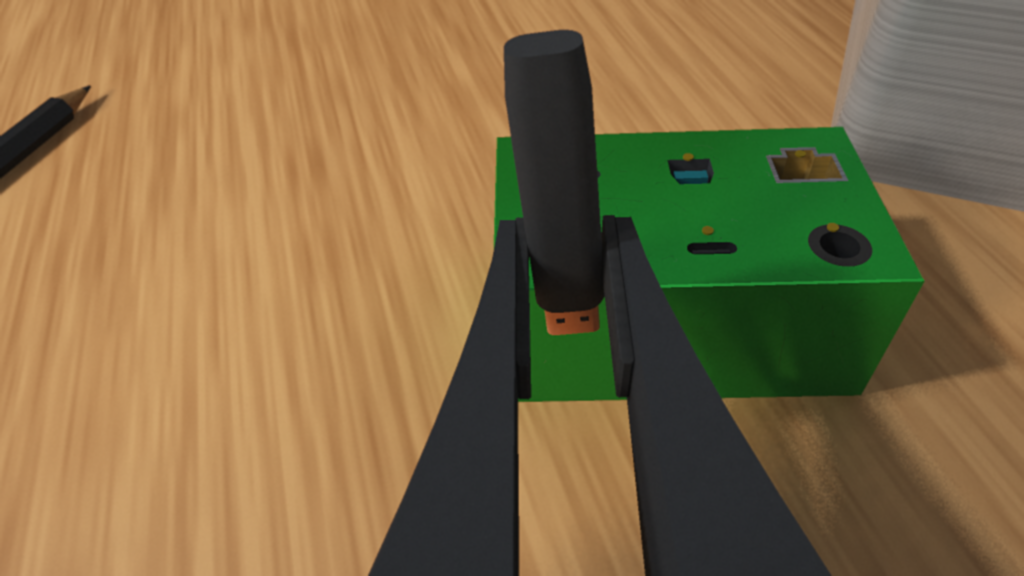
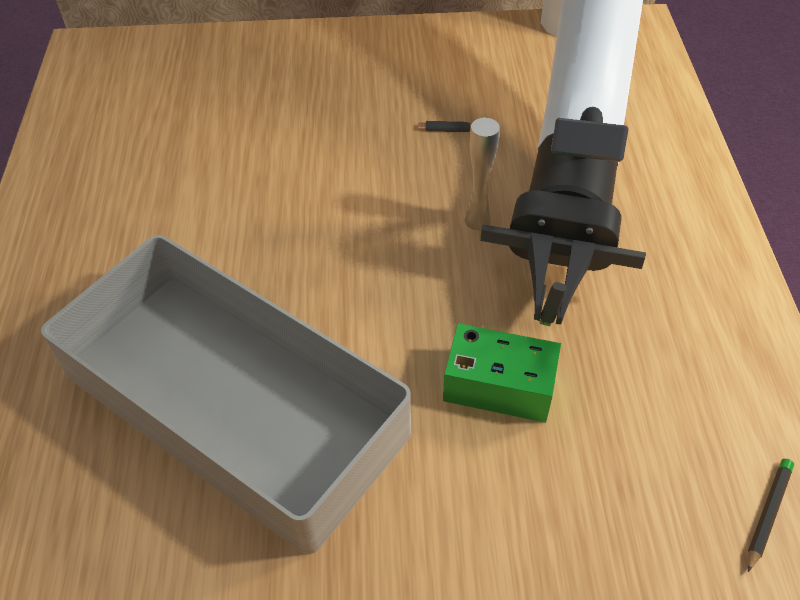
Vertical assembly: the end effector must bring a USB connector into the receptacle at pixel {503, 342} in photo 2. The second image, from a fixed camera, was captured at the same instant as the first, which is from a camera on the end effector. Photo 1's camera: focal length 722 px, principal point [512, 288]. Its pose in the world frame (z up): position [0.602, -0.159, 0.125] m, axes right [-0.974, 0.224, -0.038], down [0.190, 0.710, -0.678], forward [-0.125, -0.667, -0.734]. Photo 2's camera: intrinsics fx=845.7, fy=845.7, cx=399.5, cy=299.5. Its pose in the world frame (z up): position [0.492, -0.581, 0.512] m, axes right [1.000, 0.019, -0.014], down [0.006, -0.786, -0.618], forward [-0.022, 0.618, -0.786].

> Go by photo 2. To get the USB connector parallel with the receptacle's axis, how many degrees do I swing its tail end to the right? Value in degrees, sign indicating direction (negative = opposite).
-5
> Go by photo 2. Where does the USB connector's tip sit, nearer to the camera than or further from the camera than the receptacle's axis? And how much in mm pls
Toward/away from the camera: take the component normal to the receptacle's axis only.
further, 19.6 mm
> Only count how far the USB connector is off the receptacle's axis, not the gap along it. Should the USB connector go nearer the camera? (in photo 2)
Yes
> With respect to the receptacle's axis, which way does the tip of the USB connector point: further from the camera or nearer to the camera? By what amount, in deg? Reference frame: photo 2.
further, 4 deg
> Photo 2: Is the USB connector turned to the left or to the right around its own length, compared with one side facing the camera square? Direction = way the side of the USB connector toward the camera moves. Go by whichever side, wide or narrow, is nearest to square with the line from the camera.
right
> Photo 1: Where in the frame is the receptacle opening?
[711, 248]
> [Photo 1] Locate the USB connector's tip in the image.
[573, 328]
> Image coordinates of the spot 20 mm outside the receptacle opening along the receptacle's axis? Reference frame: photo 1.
[732, 156]
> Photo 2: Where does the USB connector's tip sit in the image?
[545, 324]
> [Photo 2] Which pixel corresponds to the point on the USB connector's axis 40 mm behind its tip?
[557, 292]
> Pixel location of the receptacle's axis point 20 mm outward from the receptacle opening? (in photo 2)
[505, 325]
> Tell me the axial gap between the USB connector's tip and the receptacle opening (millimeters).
2.8 mm
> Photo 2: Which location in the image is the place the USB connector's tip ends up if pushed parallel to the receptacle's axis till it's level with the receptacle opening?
[544, 326]
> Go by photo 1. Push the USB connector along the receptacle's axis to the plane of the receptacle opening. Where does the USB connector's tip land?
[573, 340]
